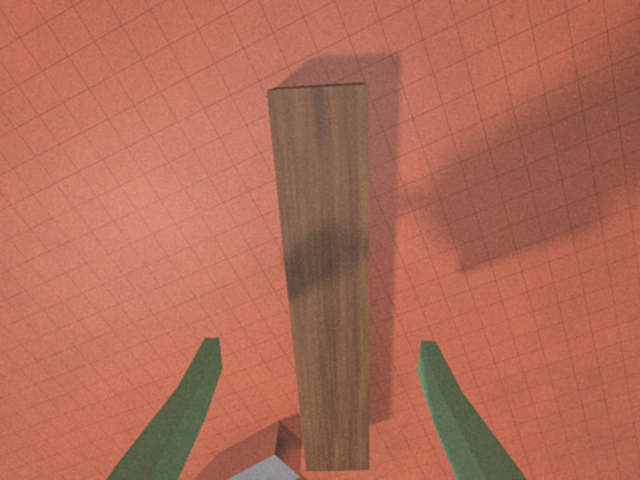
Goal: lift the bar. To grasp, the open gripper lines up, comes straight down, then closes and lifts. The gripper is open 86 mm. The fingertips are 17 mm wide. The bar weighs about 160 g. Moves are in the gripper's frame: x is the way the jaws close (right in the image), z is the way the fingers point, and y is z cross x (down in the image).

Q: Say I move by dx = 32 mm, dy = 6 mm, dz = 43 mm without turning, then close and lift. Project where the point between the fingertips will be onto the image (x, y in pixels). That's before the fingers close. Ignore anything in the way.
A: (379, 311)

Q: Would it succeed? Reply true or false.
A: false
